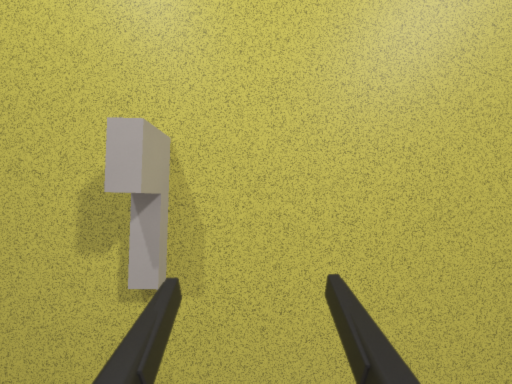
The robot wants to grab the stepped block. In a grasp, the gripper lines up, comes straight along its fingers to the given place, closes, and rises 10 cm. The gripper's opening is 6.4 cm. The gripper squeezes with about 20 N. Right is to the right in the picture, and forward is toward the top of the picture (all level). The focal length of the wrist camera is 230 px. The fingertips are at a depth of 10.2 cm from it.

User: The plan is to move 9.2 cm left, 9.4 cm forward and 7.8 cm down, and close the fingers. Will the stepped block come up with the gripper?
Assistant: Yes

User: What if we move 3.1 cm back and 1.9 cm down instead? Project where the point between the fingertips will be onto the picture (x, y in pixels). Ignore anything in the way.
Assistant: [253, 332]

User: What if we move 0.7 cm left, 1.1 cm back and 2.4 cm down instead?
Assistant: [241, 289]

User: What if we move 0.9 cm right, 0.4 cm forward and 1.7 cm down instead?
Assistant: [269, 265]
